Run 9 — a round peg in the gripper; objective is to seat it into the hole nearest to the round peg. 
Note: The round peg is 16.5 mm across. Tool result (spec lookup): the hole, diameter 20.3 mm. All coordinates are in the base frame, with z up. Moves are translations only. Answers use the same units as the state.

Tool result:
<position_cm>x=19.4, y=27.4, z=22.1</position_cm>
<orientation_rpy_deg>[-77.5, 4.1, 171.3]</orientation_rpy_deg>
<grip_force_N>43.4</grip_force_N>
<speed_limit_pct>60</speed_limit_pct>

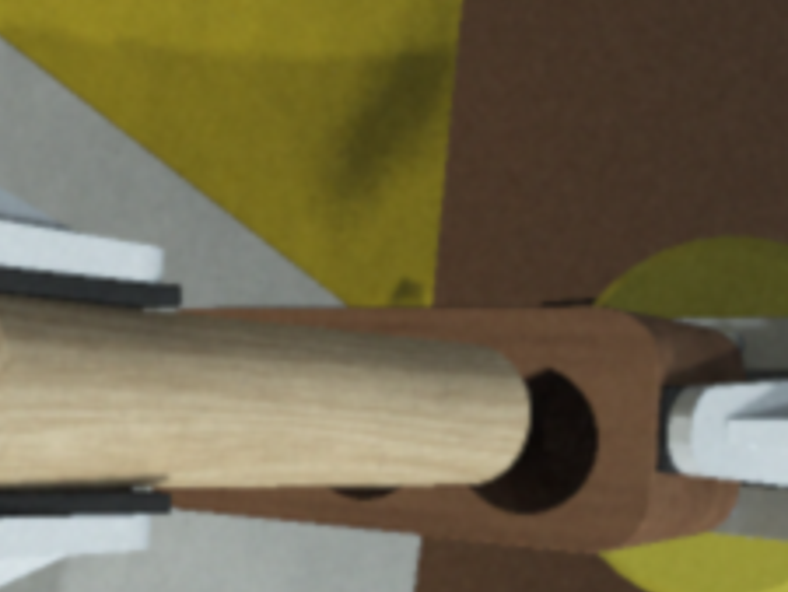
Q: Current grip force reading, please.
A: 43.4 N
